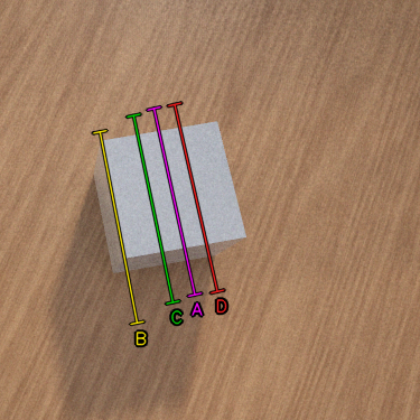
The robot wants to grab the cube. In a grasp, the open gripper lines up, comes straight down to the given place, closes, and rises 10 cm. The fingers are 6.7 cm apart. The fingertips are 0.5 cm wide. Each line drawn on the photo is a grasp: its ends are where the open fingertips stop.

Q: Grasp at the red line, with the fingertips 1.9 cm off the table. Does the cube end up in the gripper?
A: Yes.
